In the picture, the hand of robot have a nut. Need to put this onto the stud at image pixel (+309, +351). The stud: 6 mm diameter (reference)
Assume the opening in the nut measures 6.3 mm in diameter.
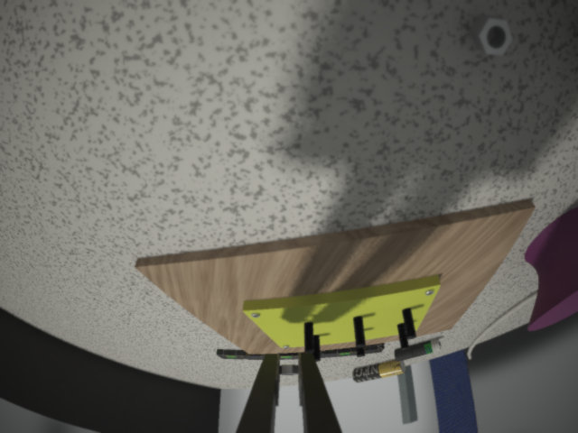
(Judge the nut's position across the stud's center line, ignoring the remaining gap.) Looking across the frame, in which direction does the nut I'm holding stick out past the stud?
To the left.
